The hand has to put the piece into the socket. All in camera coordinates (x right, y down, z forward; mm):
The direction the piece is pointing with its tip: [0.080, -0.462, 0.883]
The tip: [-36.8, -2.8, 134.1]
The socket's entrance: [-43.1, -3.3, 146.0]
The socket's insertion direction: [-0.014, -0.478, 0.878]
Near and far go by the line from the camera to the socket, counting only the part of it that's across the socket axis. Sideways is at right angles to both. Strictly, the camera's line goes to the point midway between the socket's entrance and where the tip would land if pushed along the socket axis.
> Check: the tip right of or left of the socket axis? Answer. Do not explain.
Right
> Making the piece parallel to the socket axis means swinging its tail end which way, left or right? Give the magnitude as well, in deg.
5.1° right
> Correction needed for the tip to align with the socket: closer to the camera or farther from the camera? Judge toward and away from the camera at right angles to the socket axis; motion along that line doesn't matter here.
Farther
